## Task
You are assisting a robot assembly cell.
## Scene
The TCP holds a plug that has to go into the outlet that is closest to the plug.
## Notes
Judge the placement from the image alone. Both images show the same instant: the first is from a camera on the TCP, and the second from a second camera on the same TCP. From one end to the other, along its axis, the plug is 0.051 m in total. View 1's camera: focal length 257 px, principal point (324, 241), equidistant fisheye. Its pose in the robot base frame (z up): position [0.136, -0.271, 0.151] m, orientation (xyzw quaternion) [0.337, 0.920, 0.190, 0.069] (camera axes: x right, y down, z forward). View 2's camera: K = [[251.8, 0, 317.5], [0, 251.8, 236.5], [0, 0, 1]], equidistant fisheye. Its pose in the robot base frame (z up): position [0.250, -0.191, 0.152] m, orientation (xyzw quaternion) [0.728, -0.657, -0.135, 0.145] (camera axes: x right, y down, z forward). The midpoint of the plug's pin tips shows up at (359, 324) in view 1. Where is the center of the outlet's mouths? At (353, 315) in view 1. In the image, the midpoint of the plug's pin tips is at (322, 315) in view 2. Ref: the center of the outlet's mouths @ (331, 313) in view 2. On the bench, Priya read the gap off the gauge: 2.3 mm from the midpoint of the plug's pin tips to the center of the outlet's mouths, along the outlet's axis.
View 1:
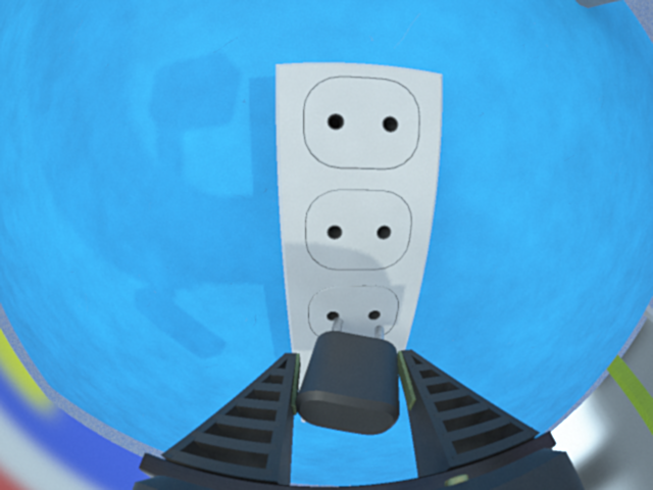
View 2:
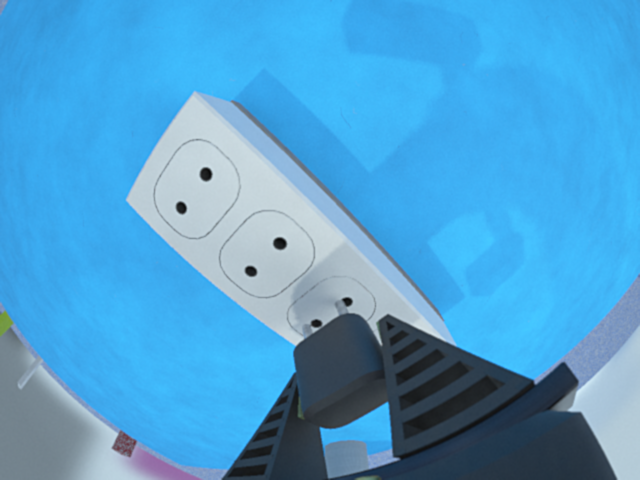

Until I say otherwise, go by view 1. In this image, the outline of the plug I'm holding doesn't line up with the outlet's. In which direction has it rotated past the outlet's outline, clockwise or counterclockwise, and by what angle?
Clockwise, 7°.
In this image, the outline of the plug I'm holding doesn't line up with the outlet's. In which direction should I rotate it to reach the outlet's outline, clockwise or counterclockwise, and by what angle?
Counterclockwise, 7°.
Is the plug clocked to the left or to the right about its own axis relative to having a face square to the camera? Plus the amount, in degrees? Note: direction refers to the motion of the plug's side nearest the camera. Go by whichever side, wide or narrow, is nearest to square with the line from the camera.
6° right
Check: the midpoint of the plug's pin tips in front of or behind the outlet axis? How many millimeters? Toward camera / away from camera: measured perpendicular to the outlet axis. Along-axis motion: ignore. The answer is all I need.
3.8 mm behind
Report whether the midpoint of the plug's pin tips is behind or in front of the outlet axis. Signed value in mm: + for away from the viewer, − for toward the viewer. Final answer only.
3.8
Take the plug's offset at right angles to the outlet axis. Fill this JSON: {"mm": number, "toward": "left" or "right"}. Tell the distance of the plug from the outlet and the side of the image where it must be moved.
{"mm": 1.7, "toward": "left"}
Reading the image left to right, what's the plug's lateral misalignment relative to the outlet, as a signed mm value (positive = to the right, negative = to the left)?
+1.7 mm
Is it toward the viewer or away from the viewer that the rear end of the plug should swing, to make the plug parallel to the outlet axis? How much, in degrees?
6° away
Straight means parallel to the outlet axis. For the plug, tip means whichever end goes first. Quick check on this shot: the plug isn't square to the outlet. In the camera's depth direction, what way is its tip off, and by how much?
Away from the camera, 6°
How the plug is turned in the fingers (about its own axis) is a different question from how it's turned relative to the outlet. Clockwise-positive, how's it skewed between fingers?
+8°
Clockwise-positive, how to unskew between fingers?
-8°
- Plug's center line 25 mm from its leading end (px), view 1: (354, 363)
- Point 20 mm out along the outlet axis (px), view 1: (358, 347)
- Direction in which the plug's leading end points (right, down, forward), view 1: [0.18, -0.32, 0.93]
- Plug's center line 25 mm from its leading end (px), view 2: (335, 352)
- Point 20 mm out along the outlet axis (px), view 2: (332, 344)
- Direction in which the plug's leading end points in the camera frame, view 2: [-0.18, -0.31, 0.93]
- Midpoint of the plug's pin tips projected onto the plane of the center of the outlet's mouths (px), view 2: (322, 312)
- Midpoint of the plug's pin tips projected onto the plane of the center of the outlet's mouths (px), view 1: (358, 321)
